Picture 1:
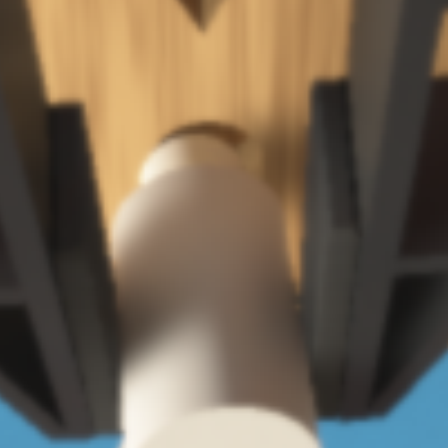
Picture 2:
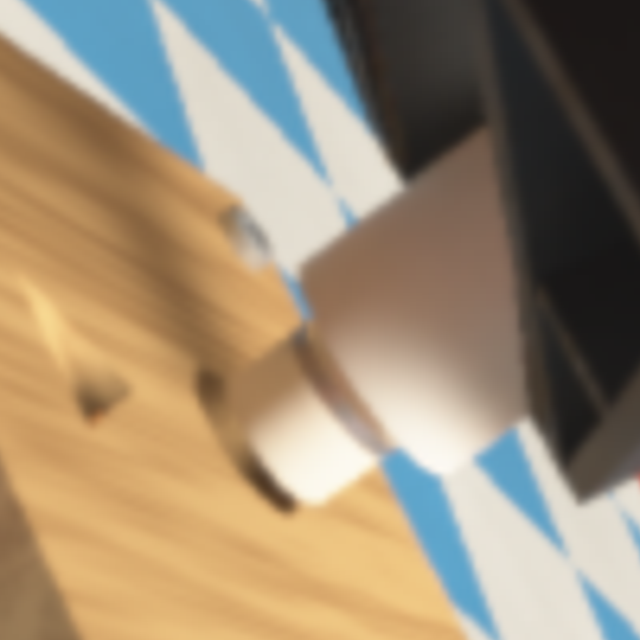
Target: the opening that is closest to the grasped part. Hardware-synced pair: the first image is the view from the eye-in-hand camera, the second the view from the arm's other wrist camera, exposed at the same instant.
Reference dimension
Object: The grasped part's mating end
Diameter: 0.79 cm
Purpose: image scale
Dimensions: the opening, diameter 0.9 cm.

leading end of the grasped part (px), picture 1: (191, 174)
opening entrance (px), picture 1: (205, 168)
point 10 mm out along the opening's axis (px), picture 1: (211, 258)
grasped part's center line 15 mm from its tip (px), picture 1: (207, 313)
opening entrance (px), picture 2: (247, 441)
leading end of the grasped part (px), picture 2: (271, 441)
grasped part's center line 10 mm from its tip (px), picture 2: (427, 330)
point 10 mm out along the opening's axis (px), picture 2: (403, 337)
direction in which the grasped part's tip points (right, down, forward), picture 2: [-0.80, 0.54, 0.26]
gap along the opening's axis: 1.4 mm
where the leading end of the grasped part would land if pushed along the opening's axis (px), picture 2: (249, 456)
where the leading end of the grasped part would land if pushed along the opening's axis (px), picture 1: (191, 162)

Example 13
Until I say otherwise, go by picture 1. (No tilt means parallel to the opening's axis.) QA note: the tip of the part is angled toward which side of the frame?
Left

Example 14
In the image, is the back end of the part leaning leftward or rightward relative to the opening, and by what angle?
Rightward, 2°

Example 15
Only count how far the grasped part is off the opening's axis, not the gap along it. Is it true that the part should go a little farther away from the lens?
Yes

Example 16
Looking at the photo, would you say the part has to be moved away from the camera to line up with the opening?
Yes
